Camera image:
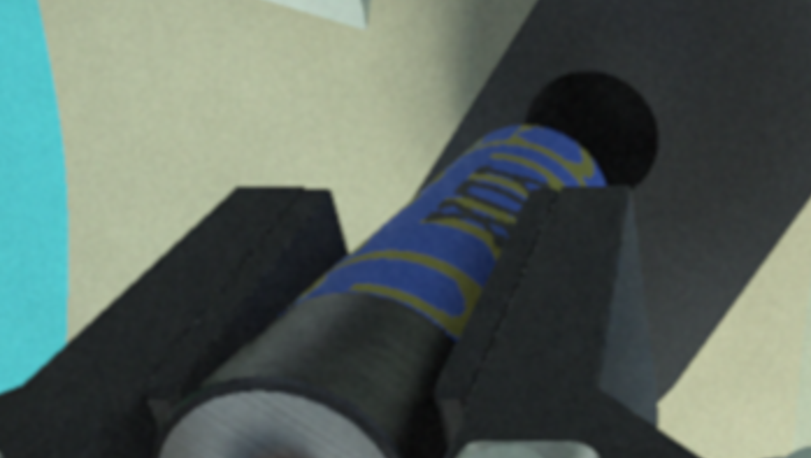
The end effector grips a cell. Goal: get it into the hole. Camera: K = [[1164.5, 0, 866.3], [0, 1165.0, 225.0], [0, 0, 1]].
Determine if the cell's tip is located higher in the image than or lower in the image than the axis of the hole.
Higher

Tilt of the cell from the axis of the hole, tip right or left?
Right

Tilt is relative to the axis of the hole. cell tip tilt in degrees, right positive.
3

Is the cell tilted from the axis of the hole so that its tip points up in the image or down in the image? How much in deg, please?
Up, 3 degrees

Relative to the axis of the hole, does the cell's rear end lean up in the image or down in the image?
Down
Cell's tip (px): (532, 198)
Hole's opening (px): (591, 136)
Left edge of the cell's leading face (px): (456, 198)
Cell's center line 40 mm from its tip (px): (357, 407)
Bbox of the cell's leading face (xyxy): [456, 124, 609, 269]
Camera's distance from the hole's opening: 14.4 cm
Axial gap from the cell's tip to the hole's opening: 0.0320 m
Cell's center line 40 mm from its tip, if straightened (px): (382, 381)
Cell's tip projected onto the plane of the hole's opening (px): (593, 124)
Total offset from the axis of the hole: 0.0016 m
